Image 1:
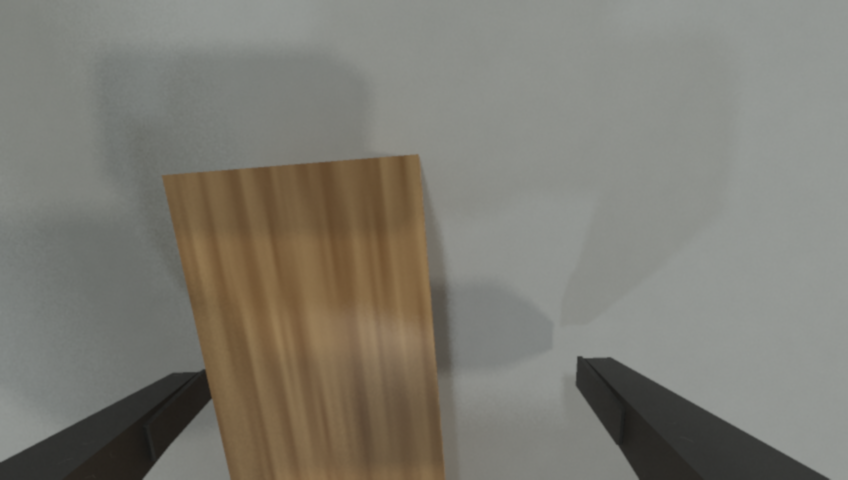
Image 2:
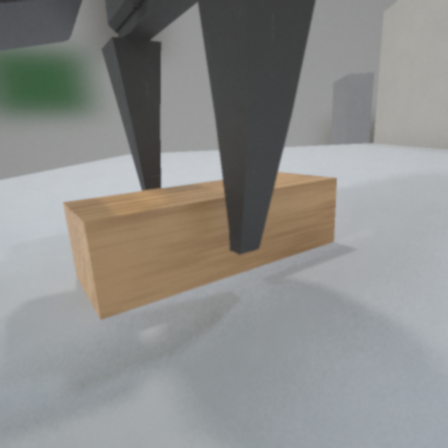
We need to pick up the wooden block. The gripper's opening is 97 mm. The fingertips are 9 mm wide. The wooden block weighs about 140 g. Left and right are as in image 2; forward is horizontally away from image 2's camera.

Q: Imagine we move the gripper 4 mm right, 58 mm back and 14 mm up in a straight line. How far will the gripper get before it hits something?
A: About 44 mm
